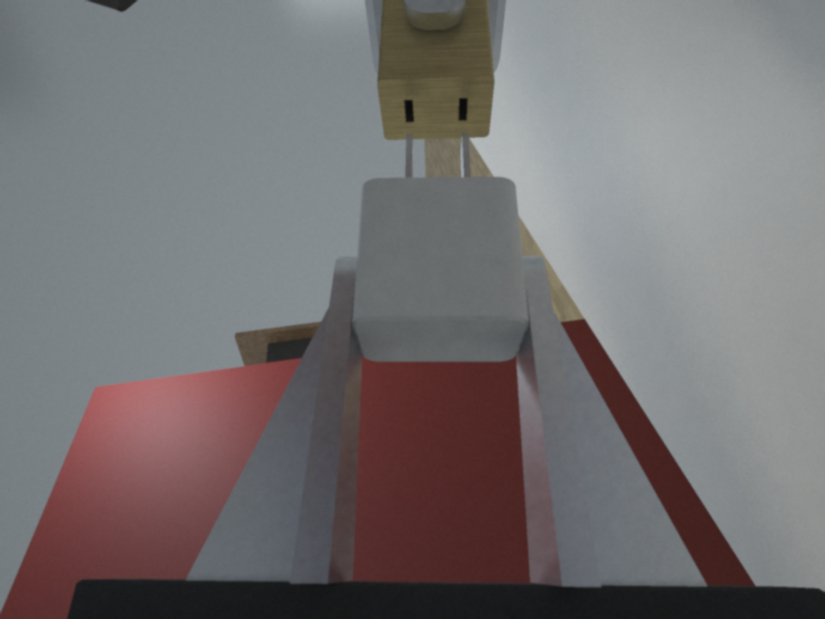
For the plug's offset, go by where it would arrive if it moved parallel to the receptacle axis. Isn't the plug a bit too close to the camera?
No
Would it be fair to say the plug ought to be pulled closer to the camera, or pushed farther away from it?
pulled
